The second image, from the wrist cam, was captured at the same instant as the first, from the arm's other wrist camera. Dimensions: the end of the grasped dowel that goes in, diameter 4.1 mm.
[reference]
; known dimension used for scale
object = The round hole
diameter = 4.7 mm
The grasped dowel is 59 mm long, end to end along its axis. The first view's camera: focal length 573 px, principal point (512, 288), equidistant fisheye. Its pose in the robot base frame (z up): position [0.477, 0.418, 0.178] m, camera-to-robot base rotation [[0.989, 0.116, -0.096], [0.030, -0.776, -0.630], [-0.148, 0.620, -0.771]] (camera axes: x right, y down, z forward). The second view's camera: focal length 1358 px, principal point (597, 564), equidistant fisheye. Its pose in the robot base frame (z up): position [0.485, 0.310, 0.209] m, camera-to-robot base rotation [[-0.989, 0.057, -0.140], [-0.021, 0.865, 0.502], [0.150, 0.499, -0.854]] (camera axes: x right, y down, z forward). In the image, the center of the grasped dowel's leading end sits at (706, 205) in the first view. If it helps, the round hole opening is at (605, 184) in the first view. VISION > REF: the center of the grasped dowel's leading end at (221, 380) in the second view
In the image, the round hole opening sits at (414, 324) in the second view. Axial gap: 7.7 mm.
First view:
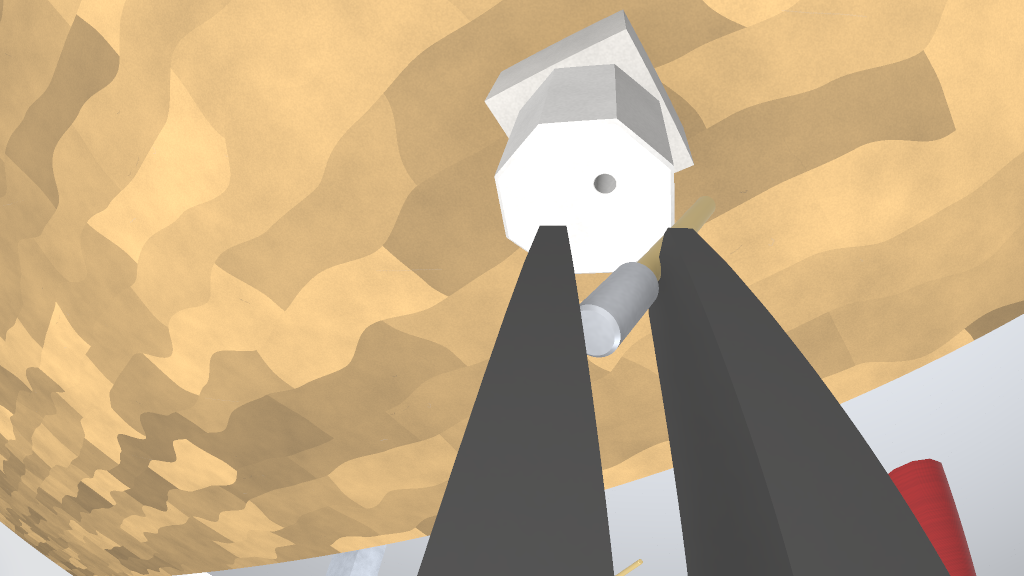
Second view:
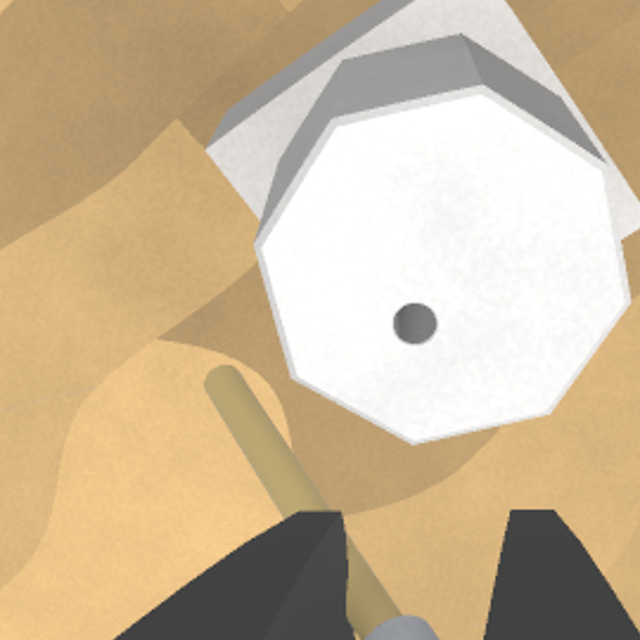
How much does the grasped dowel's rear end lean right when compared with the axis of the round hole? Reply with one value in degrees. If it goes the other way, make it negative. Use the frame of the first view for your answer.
-19
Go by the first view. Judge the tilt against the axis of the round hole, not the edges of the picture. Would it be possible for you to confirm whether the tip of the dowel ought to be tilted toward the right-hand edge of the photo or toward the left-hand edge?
It ought to be tilted toward the left-hand edge.
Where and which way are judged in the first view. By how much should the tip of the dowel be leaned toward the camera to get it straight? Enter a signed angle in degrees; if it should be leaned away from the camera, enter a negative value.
17°
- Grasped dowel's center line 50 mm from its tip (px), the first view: (618, 303)
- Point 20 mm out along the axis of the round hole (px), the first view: (603, 235)
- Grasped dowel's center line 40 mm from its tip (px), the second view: (375, 618)
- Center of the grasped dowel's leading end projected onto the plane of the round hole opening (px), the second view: (228, 353)
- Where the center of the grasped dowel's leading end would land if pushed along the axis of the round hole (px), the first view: (701, 187)
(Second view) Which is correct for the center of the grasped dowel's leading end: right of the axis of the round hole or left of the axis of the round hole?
Left
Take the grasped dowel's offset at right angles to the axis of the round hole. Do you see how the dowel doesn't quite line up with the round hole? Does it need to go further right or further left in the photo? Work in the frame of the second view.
It needs to go further right.
